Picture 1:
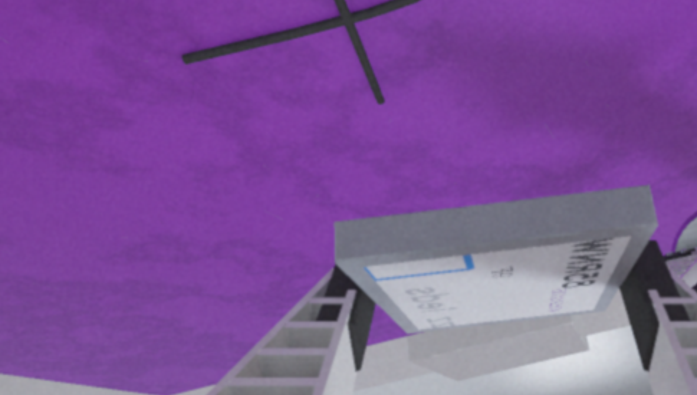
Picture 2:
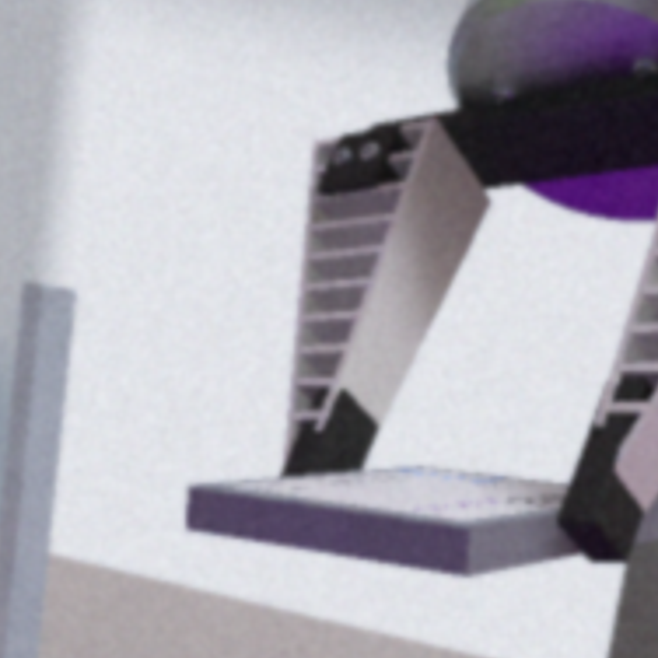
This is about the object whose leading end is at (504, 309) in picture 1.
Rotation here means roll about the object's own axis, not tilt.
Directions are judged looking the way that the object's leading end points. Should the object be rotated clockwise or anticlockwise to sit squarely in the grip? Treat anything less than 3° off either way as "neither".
clockwise

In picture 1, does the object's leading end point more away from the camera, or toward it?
away

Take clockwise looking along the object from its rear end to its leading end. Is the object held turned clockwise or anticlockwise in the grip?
anticlockwise

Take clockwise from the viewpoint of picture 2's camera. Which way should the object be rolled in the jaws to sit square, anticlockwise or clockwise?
anticlockwise

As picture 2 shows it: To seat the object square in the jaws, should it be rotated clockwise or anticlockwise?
anticlockwise
